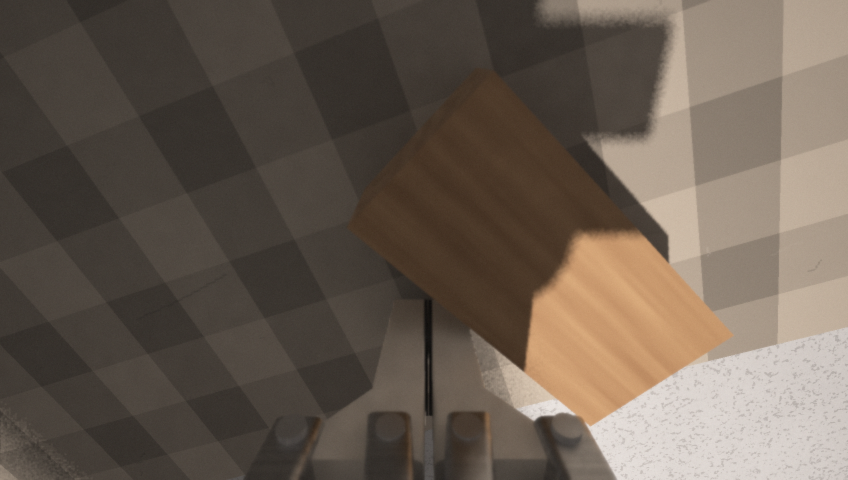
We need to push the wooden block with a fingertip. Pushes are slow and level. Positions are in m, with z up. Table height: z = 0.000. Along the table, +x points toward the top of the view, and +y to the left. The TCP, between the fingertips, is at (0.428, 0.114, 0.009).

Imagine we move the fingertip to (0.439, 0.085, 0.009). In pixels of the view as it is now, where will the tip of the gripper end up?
(548, 299)

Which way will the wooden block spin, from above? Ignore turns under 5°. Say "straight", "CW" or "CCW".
CCW
